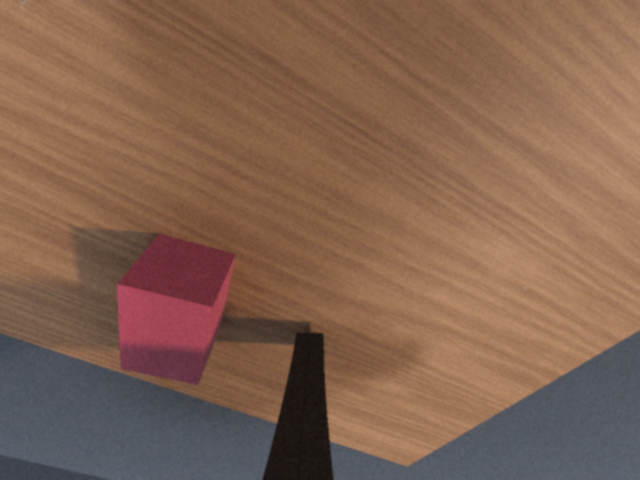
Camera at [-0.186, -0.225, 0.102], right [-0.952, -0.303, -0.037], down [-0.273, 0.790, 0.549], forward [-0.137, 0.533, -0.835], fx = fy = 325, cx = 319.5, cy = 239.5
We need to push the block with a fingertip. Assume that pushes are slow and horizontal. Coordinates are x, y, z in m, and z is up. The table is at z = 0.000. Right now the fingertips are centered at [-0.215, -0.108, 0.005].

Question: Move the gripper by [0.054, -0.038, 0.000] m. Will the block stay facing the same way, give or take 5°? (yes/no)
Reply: no

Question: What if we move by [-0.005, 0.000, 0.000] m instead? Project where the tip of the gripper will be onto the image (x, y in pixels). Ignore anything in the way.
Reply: [321, 344]

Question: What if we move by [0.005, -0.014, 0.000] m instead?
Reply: [309, 320]

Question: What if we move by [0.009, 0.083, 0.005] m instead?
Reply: [253, 436]

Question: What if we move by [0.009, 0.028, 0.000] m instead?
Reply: [277, 373]

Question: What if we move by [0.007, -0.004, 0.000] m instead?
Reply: [298, 333]
